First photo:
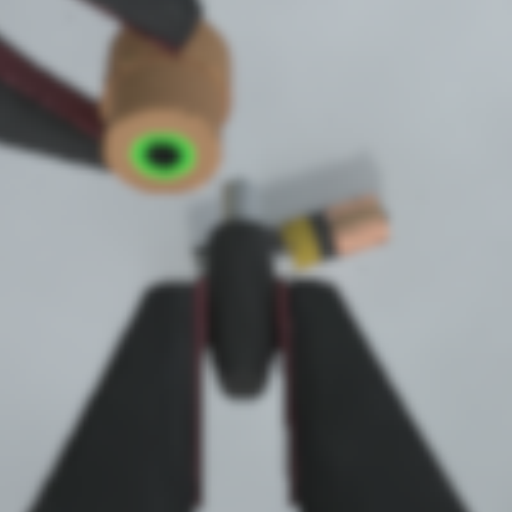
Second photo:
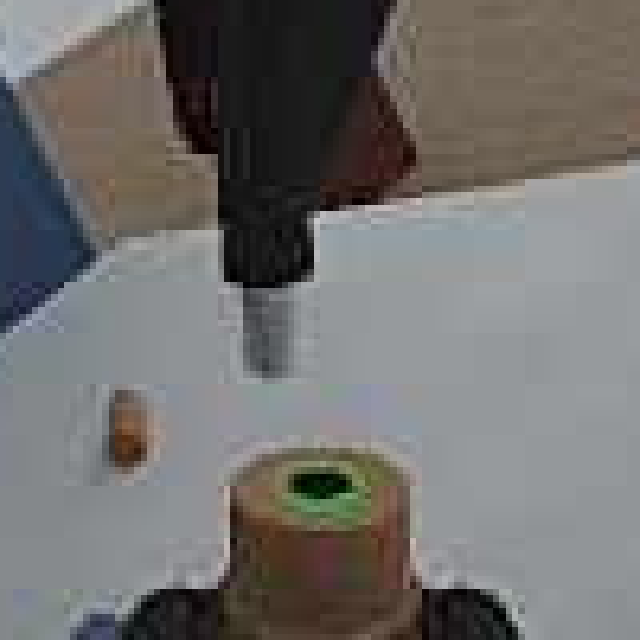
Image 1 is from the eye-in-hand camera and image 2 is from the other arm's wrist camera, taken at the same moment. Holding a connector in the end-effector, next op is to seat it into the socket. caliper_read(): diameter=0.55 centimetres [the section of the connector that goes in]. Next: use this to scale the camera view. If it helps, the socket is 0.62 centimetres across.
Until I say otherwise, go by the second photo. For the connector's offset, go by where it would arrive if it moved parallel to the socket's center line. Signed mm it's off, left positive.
4.6 mm

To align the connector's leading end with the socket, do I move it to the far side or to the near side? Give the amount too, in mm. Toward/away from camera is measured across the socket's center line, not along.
near side, 9.9 mm

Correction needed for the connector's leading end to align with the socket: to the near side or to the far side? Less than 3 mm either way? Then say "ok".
near side
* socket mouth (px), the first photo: [163, 155]
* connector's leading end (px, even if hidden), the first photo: [238, 188]
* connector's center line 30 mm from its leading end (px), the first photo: [242, 345]
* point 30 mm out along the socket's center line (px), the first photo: [154, 307]
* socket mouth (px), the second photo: [319, 484]
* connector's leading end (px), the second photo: [272, 372]
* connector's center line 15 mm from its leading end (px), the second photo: [265, 234]
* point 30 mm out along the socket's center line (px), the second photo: [319, 192]
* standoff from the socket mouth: 7.8 mm
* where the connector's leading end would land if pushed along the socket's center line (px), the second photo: [273, 440]
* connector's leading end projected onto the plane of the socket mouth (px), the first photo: [238, 152]

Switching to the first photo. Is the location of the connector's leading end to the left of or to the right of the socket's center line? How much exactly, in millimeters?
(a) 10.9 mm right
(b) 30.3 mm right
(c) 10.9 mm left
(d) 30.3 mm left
a

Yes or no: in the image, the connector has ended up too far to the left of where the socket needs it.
No
